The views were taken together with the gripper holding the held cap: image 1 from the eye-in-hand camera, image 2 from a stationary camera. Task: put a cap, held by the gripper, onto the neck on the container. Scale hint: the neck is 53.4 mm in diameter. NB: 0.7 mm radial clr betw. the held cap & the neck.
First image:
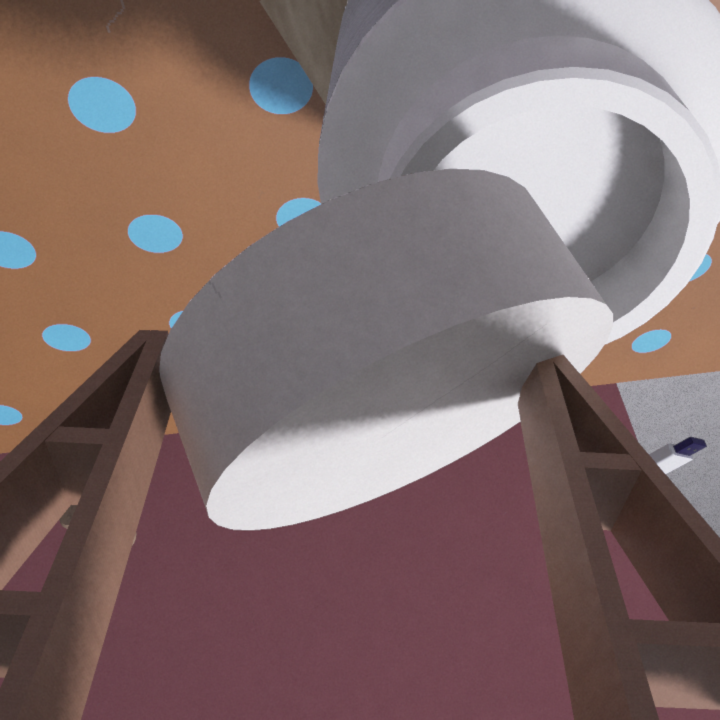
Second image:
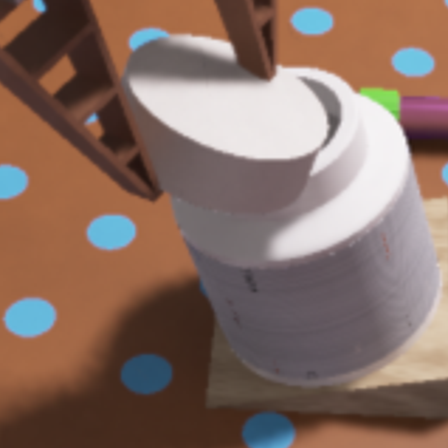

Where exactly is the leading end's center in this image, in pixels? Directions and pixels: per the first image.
(358, 316)
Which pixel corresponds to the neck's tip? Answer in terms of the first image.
(543, 242)
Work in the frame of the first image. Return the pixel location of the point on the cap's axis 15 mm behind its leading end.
(403, 404)
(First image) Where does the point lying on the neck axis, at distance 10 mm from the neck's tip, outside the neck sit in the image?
(554, 279)
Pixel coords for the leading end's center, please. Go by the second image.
(208, 150)
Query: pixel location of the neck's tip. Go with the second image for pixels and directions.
(271, 124)
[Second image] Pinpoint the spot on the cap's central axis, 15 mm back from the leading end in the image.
(224, 107)
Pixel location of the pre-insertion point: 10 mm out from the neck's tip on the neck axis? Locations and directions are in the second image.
(263, 99)
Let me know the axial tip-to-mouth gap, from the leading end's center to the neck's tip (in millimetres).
16.4 mm
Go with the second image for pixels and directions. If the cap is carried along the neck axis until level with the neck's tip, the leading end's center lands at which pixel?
(224, 191)
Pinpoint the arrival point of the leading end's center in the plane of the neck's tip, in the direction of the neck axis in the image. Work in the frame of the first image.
(362, 253)
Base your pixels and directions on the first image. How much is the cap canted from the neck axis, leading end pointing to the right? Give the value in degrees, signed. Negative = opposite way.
-21.7
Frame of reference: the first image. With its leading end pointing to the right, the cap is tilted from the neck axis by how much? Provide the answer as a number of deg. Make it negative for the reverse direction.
-21.7
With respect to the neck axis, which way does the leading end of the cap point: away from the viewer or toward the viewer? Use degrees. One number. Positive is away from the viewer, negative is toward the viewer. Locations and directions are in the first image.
-27.5
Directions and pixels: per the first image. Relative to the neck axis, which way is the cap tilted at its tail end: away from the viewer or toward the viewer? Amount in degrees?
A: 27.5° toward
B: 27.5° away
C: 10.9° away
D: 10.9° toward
B
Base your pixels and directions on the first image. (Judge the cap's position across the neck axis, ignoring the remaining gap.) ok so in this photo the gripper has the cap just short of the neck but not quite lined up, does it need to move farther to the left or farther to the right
farther to the right
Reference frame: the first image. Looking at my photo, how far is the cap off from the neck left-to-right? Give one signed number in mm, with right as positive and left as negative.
-28.8 mm
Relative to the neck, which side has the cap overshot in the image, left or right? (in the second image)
Left
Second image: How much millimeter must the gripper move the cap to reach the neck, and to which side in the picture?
19.8 mm to the right
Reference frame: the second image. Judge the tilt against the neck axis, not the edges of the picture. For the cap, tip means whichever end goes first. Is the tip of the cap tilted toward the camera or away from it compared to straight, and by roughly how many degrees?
Toward the camera, 1.6°
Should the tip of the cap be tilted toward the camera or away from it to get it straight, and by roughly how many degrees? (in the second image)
Away from the camera, 1.6°
